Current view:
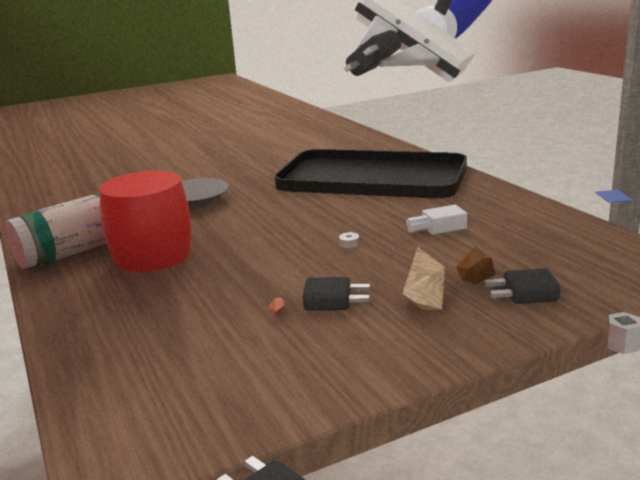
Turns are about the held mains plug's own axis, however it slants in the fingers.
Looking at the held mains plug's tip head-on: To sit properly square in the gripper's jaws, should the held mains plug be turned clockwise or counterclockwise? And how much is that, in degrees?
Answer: 21° counterclockwise
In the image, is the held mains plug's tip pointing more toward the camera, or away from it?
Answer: toward
